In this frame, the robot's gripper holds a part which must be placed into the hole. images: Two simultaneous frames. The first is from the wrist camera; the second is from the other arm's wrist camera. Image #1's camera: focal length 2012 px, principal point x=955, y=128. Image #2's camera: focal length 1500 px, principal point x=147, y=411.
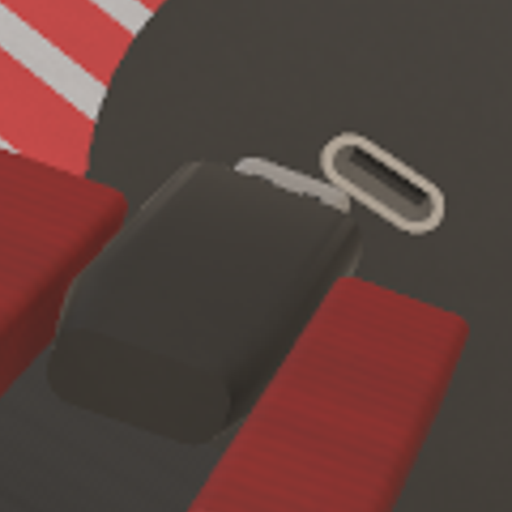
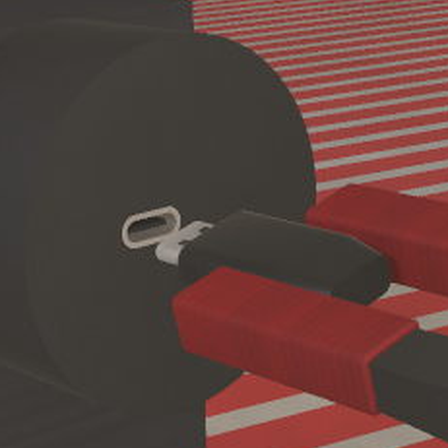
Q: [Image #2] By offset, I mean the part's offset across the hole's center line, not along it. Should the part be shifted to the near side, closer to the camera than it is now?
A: No
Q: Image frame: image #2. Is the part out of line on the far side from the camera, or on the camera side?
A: On the camera side, 5.3 mm.
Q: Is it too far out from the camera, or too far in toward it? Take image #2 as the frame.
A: Too far in toward the camera, 5.3 mm.
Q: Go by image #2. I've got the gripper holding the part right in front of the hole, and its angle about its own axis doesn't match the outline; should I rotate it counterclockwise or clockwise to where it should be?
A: Rotate it 15° clockwise.
